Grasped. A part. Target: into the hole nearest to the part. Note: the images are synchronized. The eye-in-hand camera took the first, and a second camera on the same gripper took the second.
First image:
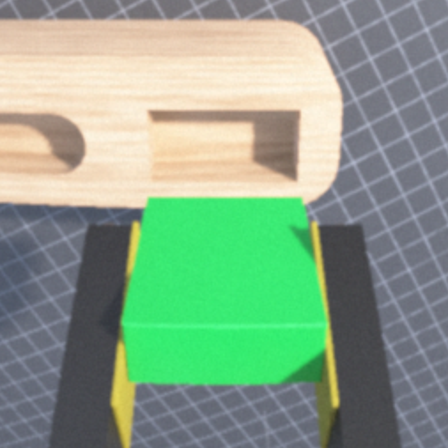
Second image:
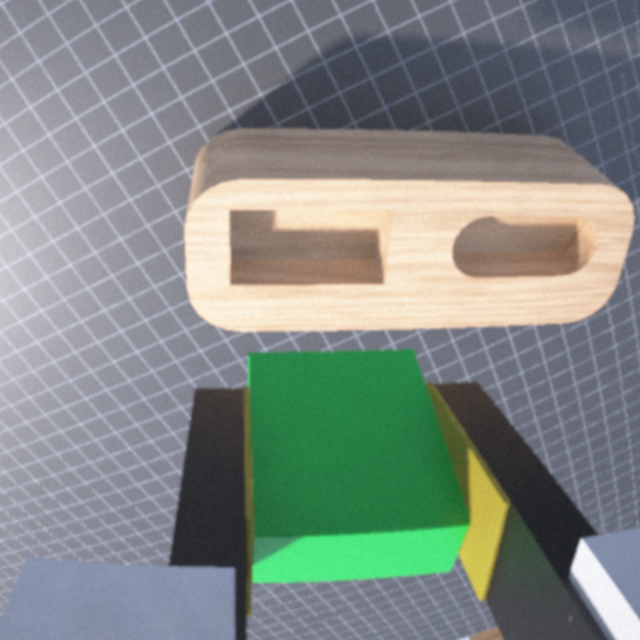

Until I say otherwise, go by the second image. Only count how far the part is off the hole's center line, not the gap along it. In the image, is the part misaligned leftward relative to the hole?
Yes
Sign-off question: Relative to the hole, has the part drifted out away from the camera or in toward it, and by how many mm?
Out away from the camera, 2.5 mm
